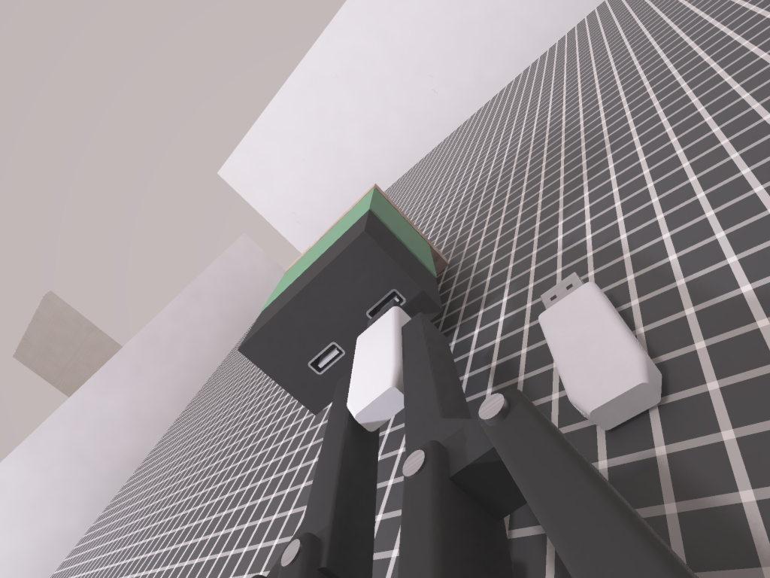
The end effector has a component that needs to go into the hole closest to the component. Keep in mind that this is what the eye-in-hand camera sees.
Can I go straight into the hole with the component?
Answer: Yes. It's lined up and straight, so push it straight in.
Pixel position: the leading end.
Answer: (385, 314)
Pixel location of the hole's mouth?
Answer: (385, 307)
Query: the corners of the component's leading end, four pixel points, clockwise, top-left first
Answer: (367, 321), (393, 298), (403, 307), (377, 330)
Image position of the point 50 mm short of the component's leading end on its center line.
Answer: (382, 403)
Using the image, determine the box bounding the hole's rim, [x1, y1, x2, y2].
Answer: [367, 290, 404, 323]
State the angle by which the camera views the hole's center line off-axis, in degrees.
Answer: 23.7°
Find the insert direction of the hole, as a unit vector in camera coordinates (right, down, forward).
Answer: [0.02, -0.36, 0.93]
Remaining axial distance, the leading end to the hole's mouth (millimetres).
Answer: 6.1 mm
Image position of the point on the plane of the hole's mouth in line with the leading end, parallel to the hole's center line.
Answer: (385, 306)
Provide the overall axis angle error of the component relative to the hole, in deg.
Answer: 0.4°
